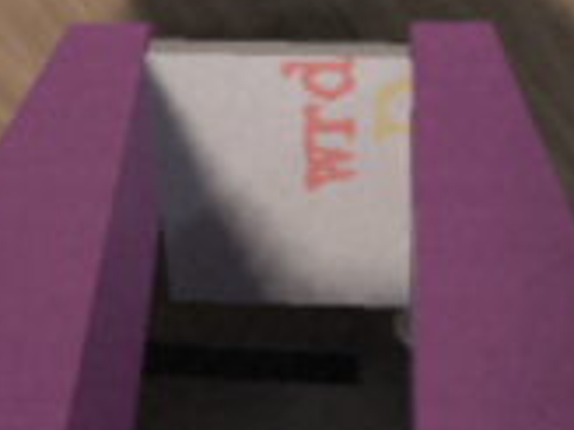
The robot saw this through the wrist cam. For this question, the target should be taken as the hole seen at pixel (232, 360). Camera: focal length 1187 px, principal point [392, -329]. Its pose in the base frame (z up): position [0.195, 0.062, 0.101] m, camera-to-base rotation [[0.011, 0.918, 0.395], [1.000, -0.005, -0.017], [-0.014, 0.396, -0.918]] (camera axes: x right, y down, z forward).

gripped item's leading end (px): [291, 295]
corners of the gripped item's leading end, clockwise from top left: [175, 283], [409, 288], [409, 307], [171, 301]

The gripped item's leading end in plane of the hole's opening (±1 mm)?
no
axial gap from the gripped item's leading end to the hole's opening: 5 mm
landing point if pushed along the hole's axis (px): [290, 330]

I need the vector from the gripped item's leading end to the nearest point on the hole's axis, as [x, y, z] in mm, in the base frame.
[-0.3, -5.5, 3.6]

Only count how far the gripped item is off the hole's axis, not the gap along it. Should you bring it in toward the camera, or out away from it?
In toward the camera

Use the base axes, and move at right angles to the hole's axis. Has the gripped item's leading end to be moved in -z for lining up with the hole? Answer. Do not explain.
no

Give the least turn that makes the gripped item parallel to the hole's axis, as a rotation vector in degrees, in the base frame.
[0, -1, -3]

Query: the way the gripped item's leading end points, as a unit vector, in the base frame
[1.00, -0.01, -0.02]

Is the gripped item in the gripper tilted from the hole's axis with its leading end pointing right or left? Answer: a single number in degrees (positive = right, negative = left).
+3

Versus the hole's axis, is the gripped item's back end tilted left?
yes

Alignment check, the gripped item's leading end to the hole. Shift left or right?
left

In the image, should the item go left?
Yes

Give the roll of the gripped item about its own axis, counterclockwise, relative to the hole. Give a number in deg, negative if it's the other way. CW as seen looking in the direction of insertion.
-1

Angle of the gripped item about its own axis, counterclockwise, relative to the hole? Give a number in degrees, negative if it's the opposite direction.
-1
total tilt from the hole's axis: 3°
